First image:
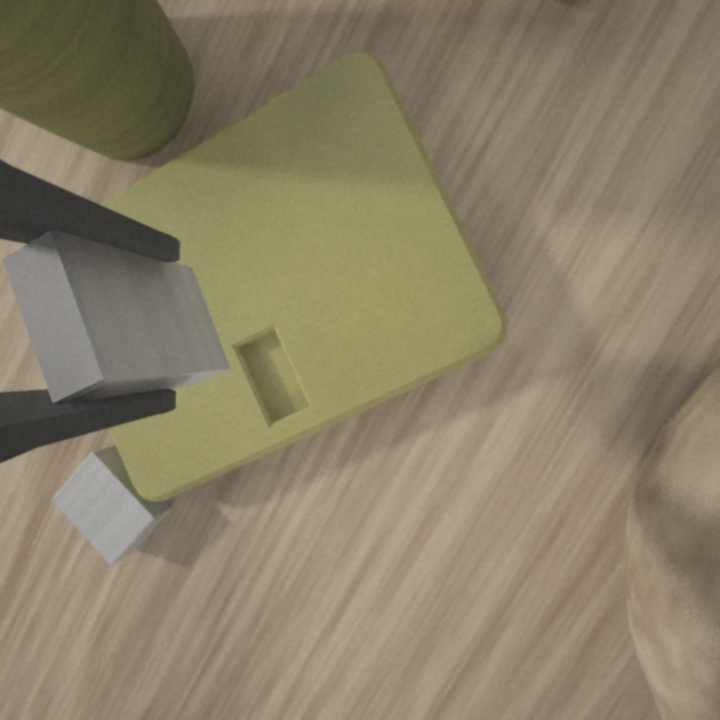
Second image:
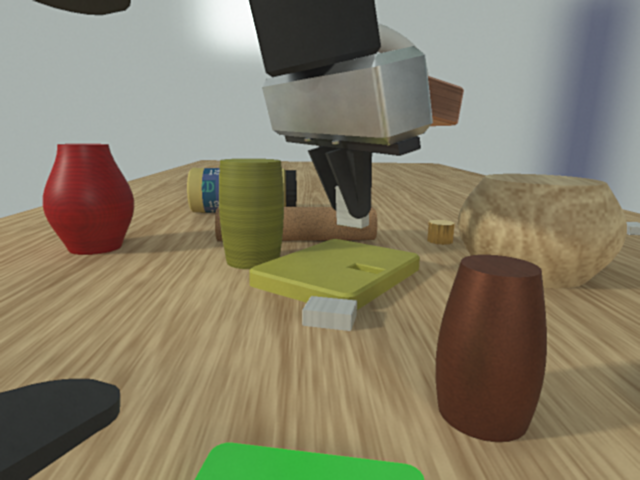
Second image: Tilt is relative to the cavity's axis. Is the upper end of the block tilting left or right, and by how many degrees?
Left, 3 degrees

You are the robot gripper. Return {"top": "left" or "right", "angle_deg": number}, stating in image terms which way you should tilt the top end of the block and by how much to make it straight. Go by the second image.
{"top": "right", "angle_deg": 3}

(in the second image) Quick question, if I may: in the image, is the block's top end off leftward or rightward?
It is off 3° leftward.

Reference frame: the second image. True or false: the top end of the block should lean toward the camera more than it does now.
False

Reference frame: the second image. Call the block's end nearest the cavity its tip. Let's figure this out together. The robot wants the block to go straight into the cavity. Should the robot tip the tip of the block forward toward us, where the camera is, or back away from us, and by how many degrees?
Forward toward us, 3 degrees.

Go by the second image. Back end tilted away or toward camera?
toward

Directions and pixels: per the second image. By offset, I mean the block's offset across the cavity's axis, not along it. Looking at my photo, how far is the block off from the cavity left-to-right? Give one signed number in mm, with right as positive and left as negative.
-9 mm

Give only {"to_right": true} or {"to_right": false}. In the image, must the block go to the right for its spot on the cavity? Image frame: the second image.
{"to_right": true}

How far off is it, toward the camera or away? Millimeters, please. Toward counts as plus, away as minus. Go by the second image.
-5 mm

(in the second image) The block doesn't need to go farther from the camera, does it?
No, it doesn't.

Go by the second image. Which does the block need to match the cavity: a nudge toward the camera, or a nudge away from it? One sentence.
It needs a nudge toward the camera.
